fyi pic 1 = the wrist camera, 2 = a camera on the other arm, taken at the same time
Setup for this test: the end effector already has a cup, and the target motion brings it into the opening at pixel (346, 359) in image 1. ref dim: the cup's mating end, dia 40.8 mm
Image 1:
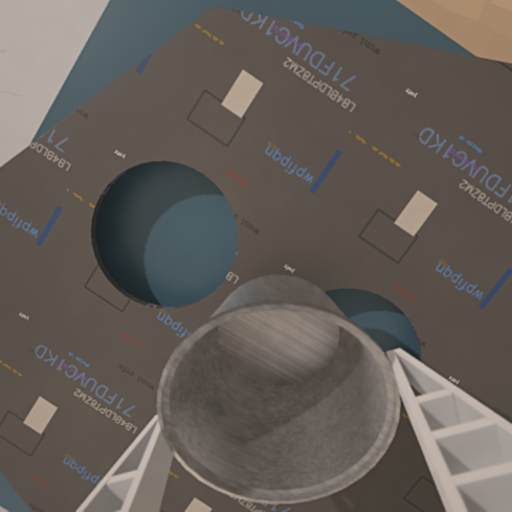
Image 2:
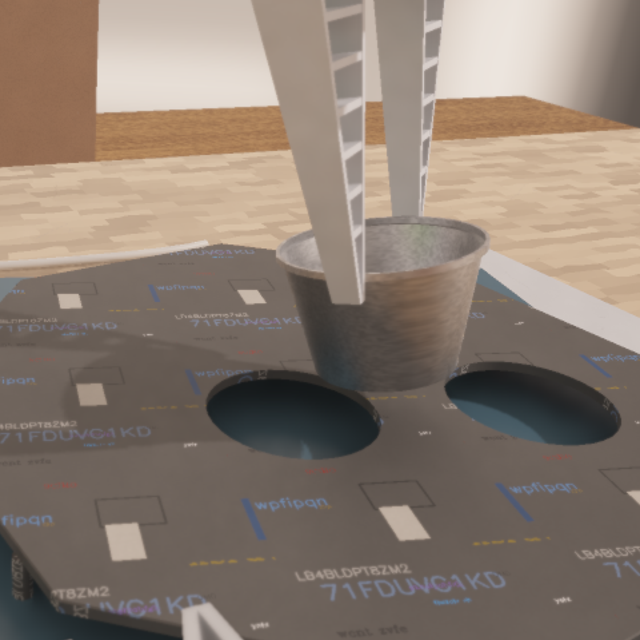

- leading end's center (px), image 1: (278, 333)
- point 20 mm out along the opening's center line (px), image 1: (352, 385)
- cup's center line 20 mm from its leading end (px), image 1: (278, 370)
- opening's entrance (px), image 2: (292, 410)
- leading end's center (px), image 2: (384, 363)
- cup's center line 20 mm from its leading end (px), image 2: (382, 300)
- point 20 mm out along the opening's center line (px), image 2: (300, 351)
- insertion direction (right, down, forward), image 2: [-0.04, 0.89, 0.45]
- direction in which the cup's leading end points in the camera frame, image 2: [0.14, 0.93, 0.35]
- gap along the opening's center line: 14.2 mm
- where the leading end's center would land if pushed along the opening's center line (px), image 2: (376, 404)
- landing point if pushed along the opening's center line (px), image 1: (281, 319)
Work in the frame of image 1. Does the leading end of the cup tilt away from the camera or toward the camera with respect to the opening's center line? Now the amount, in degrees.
toward, 12°
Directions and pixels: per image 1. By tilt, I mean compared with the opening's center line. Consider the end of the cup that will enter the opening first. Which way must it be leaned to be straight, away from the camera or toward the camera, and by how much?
Away from the camera, 12°
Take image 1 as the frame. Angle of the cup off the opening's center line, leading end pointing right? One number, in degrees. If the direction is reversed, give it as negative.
-3
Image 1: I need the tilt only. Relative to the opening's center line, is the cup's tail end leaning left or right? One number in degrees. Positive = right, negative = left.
3
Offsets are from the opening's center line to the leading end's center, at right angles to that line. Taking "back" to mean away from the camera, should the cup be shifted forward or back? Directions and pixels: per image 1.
back
